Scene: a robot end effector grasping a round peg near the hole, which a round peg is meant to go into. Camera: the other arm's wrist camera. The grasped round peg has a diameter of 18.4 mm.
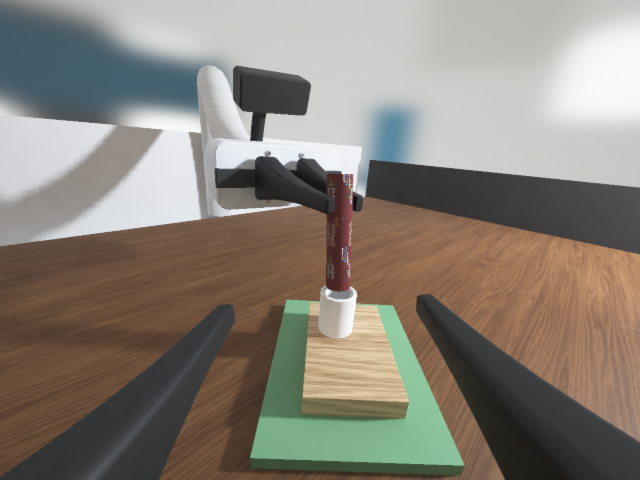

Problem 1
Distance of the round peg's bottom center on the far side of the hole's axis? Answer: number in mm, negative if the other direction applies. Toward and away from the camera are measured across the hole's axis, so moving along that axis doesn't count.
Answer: -1
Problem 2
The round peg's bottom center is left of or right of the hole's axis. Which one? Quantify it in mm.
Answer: Left, 1 mm
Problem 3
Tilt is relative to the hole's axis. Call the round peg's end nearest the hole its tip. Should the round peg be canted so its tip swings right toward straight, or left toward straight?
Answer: Left
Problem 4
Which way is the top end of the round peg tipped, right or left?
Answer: It's tipped left.
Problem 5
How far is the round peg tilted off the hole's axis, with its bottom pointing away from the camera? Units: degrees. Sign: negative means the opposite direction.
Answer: -4
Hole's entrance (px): [338, 291]
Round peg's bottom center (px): [338, 286]
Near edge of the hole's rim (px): [338, 298]
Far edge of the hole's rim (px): [339, 285]
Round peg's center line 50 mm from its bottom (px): [339, 222]
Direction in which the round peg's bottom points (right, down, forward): [0.00, 0.96, 0.27]
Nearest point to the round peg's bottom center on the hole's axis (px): [339, 285]
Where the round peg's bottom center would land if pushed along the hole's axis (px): [337, 292]
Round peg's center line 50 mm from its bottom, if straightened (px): [344, 224]
